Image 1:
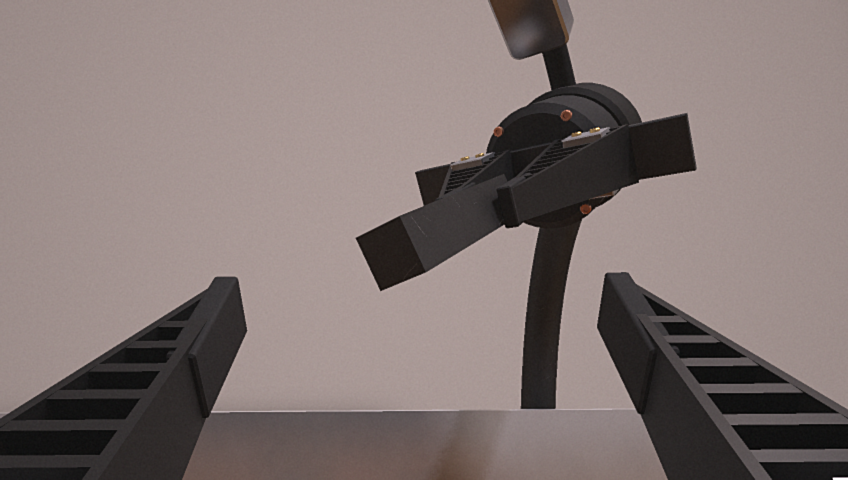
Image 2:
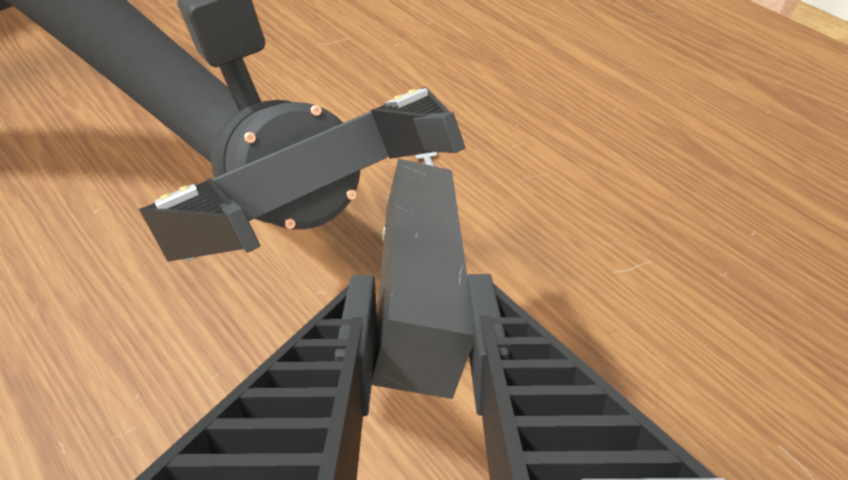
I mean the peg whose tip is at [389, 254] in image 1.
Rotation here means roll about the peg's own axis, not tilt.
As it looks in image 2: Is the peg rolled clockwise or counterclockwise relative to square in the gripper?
Clockwise
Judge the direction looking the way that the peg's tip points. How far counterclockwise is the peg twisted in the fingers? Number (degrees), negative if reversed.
-14
